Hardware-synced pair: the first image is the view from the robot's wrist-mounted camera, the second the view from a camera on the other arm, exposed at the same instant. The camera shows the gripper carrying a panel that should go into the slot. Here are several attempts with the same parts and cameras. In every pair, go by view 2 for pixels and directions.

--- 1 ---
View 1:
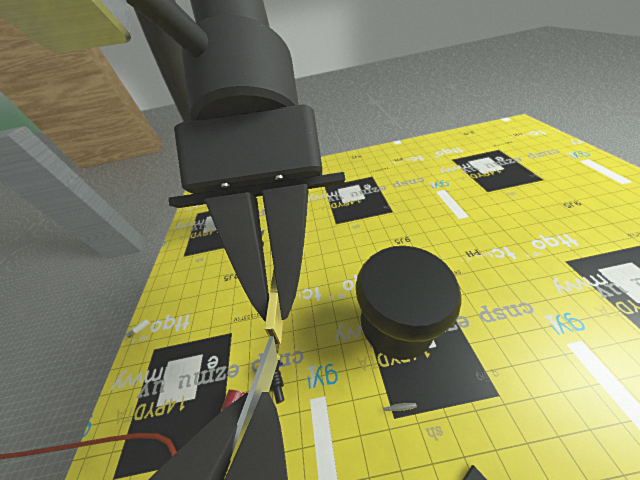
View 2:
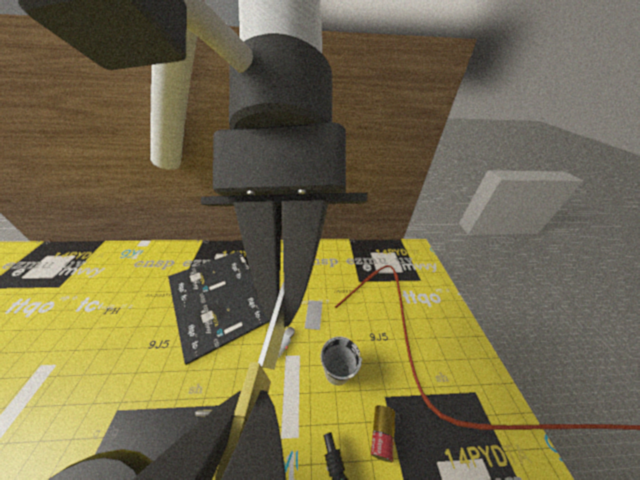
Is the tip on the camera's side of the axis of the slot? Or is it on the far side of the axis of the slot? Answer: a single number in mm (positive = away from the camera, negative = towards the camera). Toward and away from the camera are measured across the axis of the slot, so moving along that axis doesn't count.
6.5
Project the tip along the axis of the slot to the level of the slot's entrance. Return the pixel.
(264, 377)
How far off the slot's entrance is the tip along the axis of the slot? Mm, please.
5.1 mm

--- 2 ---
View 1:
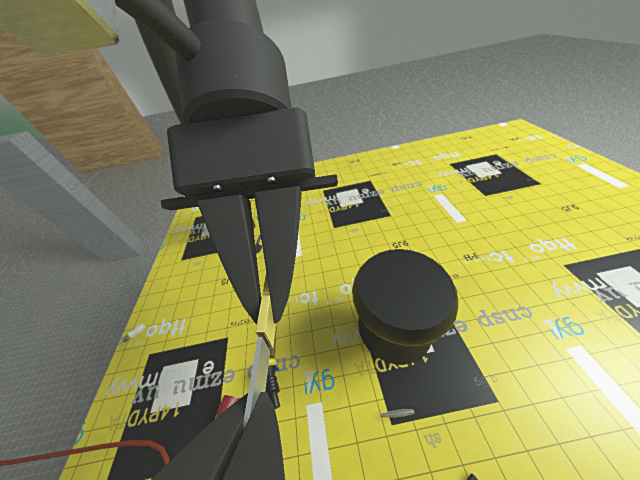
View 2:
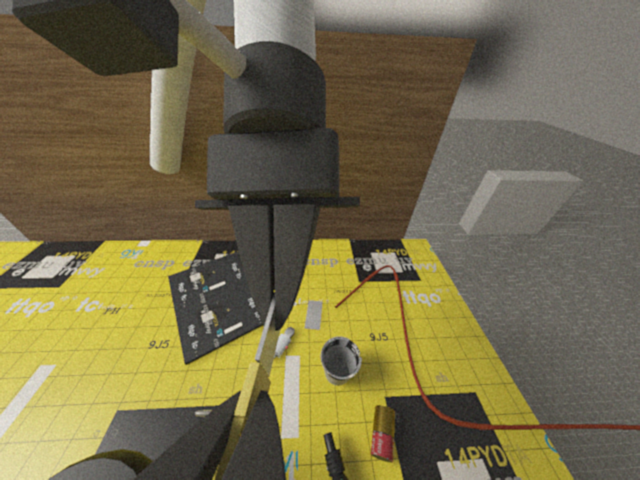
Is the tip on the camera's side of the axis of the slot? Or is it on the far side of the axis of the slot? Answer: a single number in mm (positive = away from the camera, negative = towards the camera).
0.0
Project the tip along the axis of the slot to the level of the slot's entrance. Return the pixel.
(261, 372)
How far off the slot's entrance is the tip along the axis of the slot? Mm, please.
2.1 mm

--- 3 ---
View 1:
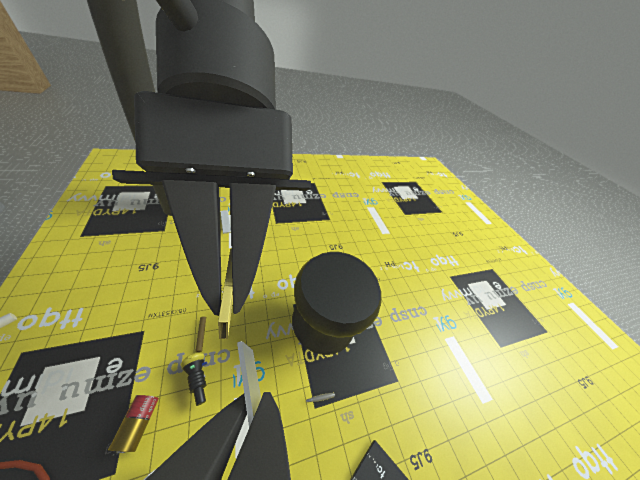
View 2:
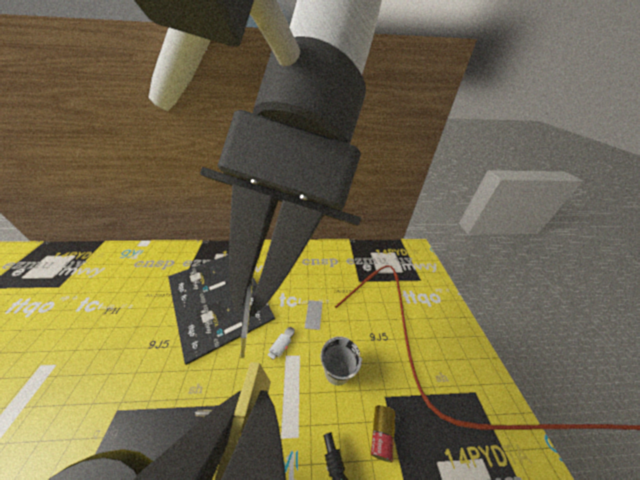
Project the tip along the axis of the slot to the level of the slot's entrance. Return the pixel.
(236, 368)
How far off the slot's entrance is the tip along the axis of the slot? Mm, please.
11.2 mm
